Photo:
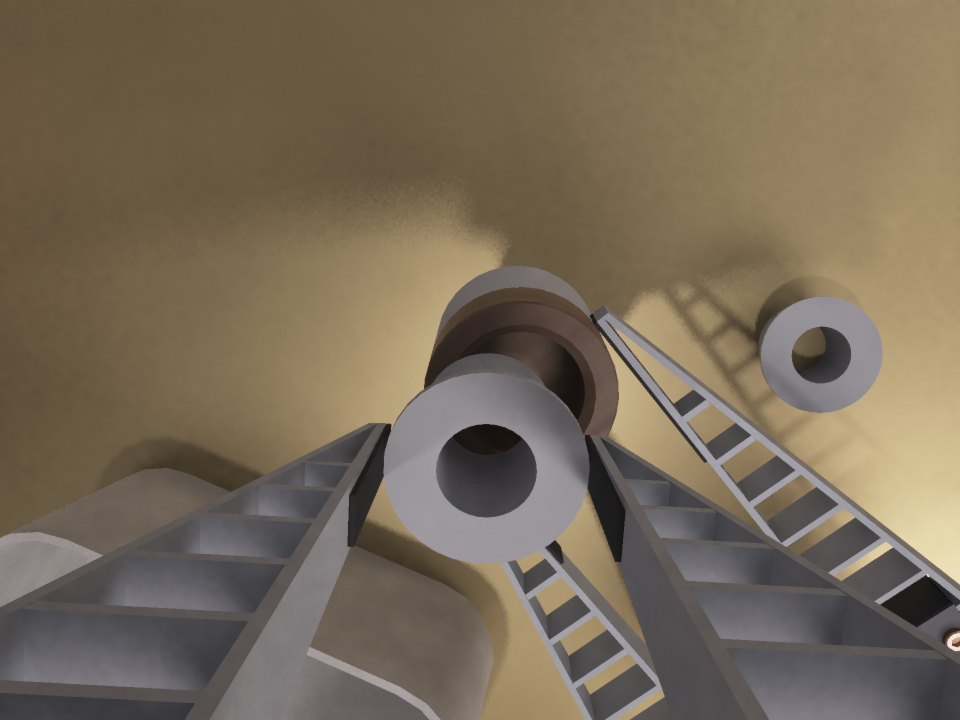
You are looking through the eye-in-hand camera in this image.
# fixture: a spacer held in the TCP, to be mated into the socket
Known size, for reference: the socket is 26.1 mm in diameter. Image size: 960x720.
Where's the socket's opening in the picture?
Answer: [521, 397]
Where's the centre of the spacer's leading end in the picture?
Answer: [488, 415]
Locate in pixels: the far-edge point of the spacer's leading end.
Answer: [490, 474]
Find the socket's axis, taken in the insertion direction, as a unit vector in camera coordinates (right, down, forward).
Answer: [0.01, -0.27, 0.96]
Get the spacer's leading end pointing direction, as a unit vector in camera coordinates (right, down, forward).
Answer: [0.01, -0.27, 0.96]
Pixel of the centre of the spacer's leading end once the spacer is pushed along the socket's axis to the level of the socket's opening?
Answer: [488, 411]
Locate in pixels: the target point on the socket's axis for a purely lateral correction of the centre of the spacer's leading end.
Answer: [521, 401]
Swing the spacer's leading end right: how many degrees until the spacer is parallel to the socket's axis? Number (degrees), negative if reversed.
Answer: 0
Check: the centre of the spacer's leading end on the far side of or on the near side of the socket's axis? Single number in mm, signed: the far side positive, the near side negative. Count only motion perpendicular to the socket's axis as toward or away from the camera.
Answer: 2.8
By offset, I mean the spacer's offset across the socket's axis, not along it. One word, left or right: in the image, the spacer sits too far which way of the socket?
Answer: left
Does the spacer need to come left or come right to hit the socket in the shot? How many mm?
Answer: Right, 6.8 mm
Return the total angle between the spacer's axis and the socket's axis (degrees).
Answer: 0
